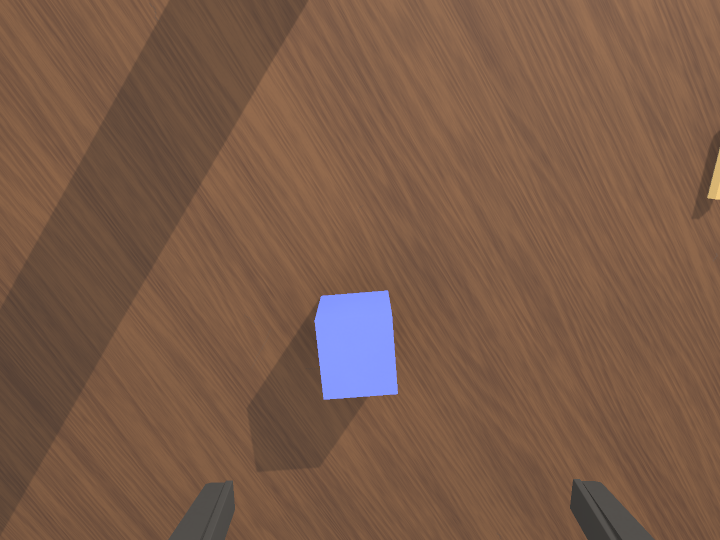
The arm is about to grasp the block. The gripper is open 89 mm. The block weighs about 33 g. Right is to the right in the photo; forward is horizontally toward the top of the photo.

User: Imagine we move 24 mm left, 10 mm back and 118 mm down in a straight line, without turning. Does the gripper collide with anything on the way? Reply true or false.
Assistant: true
